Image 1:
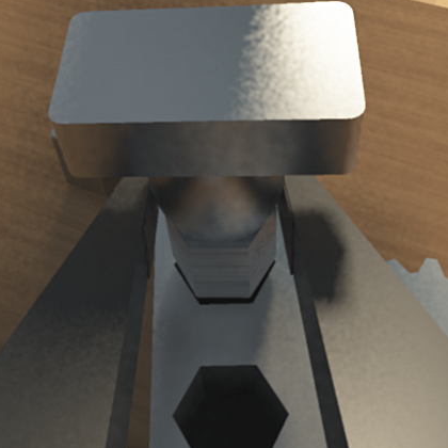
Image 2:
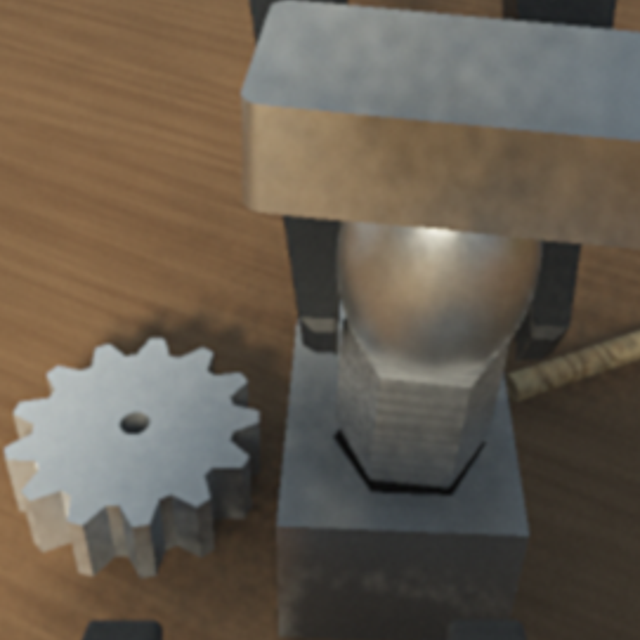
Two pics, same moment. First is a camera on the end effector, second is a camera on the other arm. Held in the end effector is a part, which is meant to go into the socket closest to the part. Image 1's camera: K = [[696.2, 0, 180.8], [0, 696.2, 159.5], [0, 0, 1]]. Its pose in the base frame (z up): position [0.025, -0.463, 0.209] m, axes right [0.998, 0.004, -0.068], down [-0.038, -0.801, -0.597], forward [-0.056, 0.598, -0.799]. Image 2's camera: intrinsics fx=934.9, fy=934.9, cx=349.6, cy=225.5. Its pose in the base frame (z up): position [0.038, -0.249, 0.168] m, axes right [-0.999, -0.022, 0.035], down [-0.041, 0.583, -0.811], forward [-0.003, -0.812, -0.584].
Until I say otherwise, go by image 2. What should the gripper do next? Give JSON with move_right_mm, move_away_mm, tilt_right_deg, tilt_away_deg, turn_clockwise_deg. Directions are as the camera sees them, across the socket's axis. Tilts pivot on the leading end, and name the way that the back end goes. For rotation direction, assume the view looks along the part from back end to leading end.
{"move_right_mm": -0.1, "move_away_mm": 0.1, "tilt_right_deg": -2, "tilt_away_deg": 1, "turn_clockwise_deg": -3}
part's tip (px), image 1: (224, 258)
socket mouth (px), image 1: (224, 263)
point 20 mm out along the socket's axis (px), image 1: (223, 226)
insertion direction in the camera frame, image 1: [0.07, 0.60, 0.80]
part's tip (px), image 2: (410, 431)
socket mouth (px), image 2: (409, 439)
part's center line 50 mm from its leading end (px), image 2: (444, 217)
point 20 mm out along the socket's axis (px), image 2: (417, 362)
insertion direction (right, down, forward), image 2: [-0.03, 0.81, 0.58]
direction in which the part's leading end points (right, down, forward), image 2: [-0.06, 0.79, 0.61]
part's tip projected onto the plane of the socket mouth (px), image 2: (409, 440)
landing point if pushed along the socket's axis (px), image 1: (224, 263)
